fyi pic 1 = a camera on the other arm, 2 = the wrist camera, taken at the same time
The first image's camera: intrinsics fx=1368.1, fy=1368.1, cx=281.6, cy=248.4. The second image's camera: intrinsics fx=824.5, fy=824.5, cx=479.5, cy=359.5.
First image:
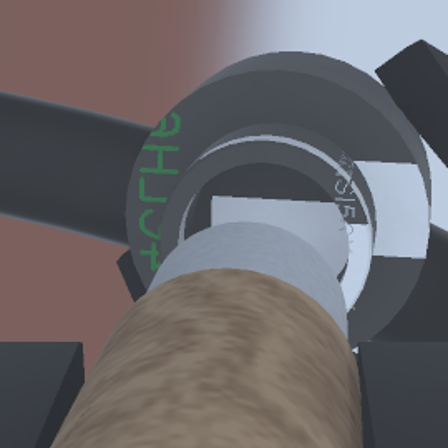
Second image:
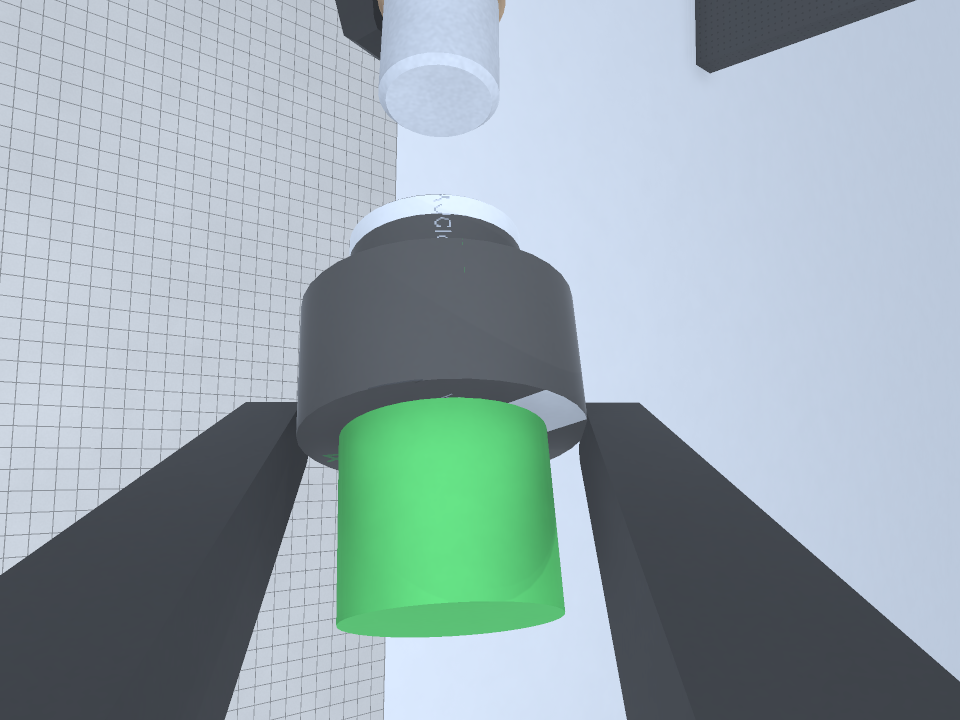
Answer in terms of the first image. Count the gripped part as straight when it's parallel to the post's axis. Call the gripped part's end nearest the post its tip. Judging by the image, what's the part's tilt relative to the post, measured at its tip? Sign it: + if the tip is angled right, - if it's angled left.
-4.0°
